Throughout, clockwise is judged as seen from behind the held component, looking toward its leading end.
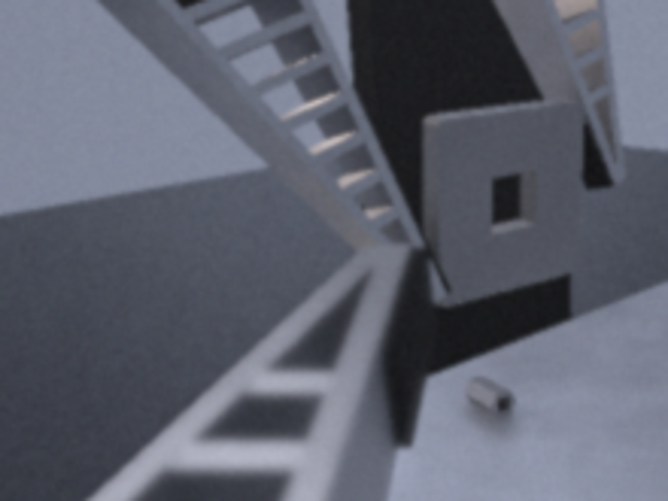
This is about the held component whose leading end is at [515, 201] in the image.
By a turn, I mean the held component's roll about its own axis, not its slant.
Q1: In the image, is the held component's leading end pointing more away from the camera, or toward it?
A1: Toward
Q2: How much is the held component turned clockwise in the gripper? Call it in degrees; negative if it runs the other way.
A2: -18
